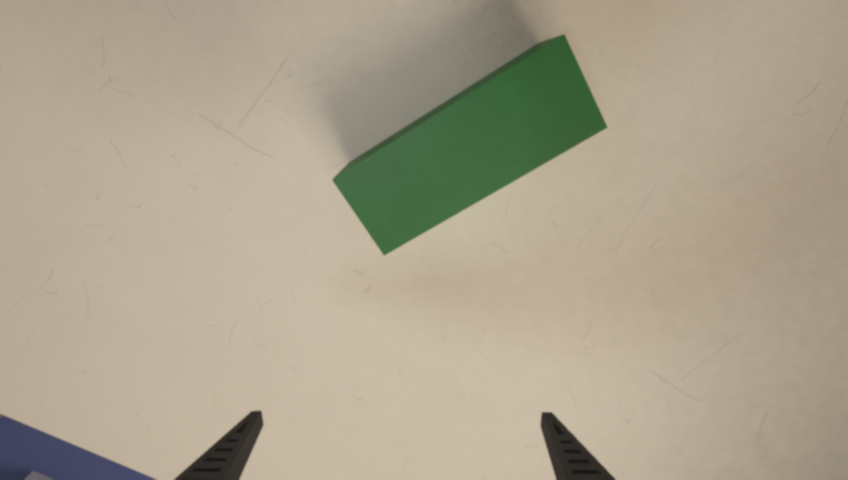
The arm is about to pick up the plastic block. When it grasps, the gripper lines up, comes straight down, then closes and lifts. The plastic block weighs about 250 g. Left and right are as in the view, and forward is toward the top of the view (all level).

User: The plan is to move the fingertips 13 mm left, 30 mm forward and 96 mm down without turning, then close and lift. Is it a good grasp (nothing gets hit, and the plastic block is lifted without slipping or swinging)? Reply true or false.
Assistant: false

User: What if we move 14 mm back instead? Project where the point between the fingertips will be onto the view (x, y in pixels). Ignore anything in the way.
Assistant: (401, 449)

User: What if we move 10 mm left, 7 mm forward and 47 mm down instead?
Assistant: (384, 330)
